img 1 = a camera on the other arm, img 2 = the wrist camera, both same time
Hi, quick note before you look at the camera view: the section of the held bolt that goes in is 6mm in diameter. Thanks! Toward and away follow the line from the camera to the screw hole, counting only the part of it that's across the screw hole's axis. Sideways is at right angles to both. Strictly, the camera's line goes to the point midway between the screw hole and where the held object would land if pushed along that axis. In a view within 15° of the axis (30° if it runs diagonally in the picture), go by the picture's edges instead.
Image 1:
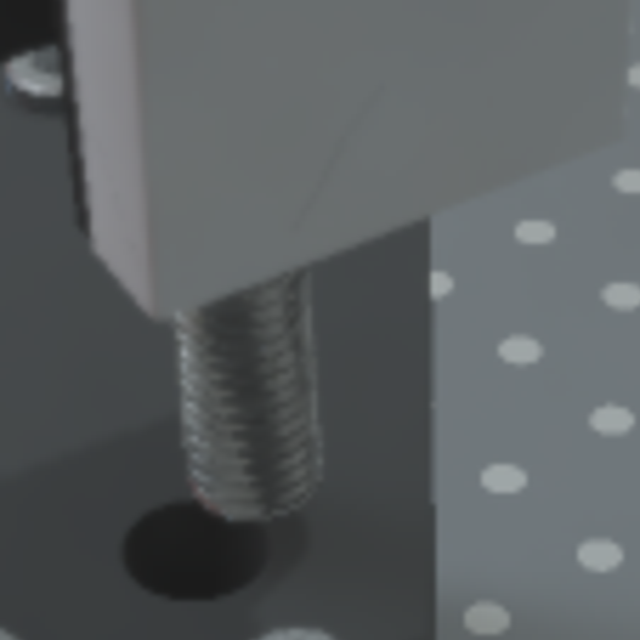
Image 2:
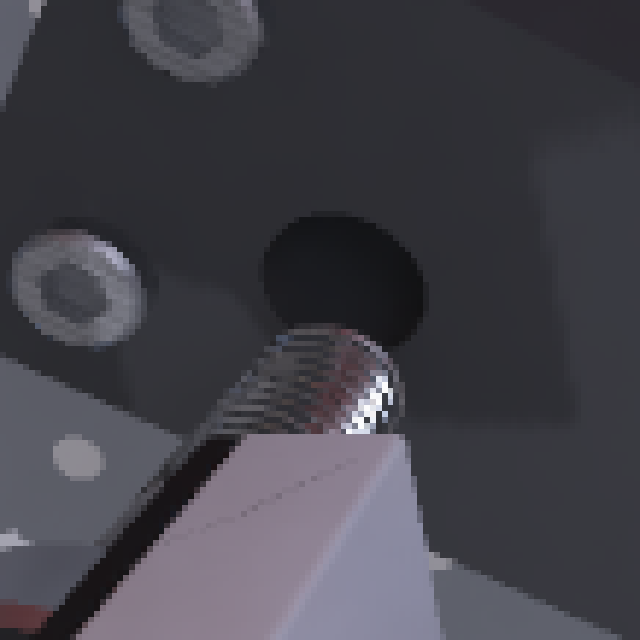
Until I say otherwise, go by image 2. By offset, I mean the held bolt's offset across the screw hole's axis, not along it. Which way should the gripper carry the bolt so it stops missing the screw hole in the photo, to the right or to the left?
It should carry it to the left.
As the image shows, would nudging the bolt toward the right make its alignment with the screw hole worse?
Yes
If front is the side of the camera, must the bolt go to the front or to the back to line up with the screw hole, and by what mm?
To the front, 2 mm.
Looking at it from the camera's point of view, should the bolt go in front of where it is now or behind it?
front
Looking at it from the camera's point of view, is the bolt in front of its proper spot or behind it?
behind
